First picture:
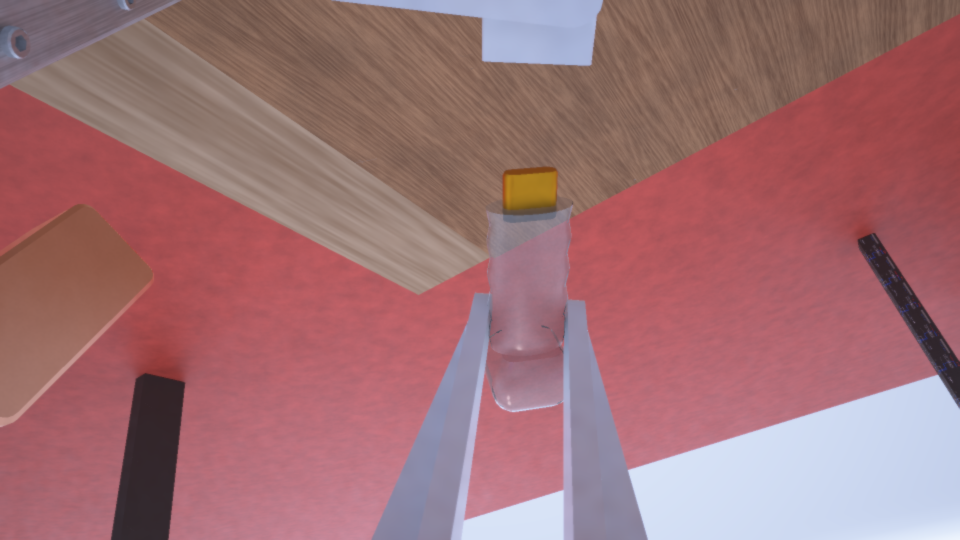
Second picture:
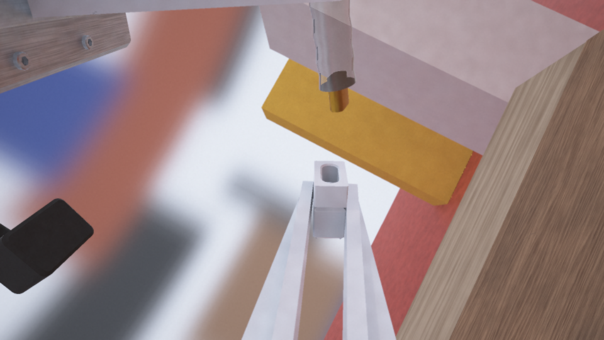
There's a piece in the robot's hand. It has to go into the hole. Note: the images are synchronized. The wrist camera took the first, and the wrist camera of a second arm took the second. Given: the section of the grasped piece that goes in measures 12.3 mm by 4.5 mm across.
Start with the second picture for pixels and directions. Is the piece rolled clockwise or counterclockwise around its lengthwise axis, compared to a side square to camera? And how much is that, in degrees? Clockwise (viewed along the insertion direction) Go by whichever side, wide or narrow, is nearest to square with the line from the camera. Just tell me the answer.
15° clockwise
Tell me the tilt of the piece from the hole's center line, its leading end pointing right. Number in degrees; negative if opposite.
9
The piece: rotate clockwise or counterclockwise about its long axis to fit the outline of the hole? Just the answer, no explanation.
counterclockwise
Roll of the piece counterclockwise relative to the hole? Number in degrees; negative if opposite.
-17
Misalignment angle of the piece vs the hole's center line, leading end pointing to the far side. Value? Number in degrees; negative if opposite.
-2
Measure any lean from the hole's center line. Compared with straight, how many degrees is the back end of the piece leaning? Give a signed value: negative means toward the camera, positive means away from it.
+2°
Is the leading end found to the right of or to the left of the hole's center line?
right
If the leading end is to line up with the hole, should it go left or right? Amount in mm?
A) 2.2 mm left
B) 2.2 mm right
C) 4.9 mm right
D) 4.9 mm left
A
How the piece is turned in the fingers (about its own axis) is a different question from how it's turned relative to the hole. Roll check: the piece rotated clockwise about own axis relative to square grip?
yes
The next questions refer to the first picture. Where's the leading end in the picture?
(530, 170)
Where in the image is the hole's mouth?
(537, 54)
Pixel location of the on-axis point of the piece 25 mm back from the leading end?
(528, 272)
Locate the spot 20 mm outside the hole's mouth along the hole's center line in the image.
(531, 152)
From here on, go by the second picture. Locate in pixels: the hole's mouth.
(330, 172)
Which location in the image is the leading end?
(340, 107)
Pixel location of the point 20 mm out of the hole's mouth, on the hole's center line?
(332, 121)
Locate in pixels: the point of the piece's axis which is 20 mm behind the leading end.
(334, 45)
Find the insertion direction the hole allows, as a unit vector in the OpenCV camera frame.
[-0.01, 0.88, 0.47]
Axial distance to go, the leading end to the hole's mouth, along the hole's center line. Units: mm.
25.2 mm
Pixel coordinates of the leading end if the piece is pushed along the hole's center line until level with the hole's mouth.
(336, 172)
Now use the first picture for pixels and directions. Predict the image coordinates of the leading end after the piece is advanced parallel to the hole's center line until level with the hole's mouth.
(537, 50)
